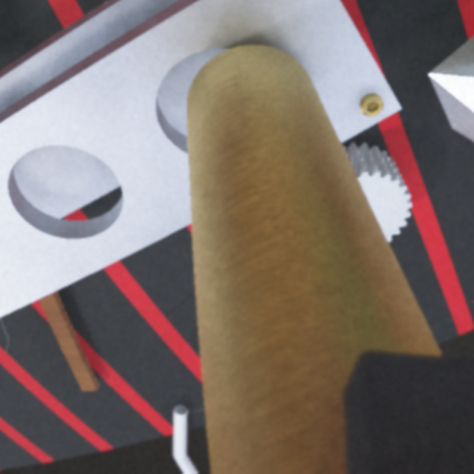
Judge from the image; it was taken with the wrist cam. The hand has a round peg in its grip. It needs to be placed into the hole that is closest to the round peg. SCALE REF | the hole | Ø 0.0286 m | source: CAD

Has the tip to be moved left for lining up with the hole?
Yes

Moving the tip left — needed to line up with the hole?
Yes

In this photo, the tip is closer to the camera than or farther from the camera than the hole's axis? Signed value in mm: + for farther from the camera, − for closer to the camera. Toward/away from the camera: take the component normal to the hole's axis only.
-1.0

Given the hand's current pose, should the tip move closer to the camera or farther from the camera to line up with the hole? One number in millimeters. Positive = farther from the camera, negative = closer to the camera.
+1.0

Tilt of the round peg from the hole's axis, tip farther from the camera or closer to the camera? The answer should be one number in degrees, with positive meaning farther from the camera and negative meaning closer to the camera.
+3.8

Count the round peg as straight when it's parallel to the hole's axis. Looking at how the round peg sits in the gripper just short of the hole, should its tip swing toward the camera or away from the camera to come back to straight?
Its tip should swing 3.8° toward the camera.

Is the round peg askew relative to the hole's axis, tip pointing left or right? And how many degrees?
Left, 1.3 deg

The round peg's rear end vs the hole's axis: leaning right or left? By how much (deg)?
Right, 1.3 deg

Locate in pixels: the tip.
(251, 105)

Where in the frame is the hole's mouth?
(220, 107)

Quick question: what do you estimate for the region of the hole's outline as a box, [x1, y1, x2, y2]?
[155, 48, 283, 160]

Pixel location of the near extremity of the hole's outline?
(211, 49)

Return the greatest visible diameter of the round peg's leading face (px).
130 px

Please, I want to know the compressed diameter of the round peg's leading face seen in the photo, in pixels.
115 px

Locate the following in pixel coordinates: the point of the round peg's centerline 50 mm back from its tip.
(288, 251)

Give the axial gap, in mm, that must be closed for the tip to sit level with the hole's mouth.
2.9 mm

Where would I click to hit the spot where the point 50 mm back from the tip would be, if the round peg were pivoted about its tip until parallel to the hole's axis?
(282, 268)

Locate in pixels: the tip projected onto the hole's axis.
(220, 113)

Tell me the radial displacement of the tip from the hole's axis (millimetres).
6.9 mm
